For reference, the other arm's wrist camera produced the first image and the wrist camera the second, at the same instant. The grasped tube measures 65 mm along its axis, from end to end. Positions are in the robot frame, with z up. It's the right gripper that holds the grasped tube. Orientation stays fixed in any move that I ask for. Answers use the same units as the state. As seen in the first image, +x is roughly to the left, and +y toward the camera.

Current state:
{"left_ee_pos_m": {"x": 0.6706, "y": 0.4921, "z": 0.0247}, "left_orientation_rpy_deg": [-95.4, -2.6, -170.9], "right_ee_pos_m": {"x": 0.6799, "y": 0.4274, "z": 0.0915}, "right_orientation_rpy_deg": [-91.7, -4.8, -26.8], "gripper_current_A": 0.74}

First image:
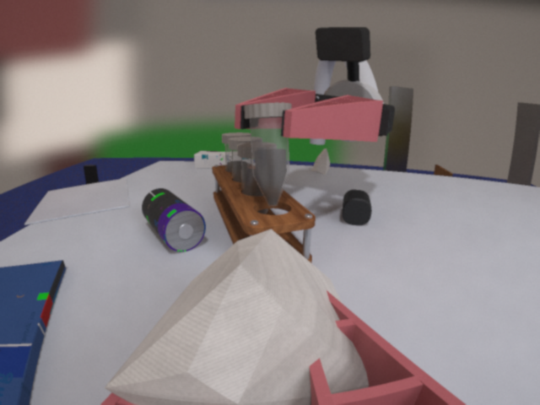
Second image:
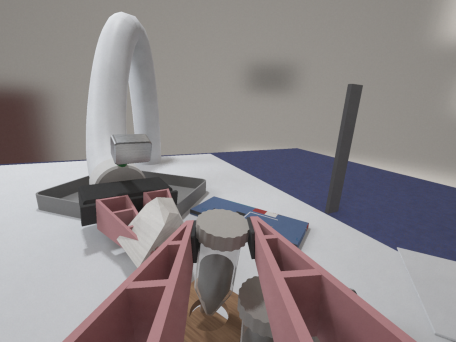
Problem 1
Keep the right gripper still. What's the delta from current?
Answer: {"x": 0.0000, "y": 0.0000, "z": 0.0000}
